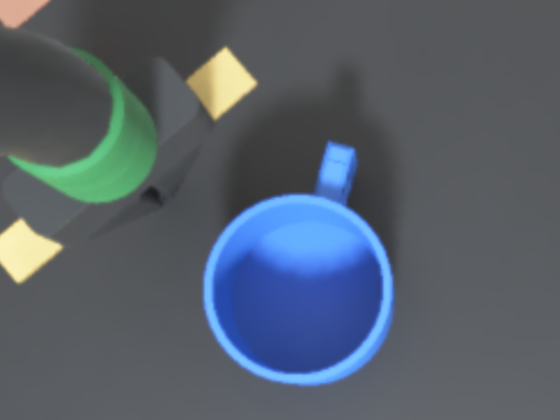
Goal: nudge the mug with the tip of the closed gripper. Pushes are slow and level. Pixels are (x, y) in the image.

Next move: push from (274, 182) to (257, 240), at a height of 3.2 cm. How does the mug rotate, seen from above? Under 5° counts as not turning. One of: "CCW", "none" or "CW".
CCW
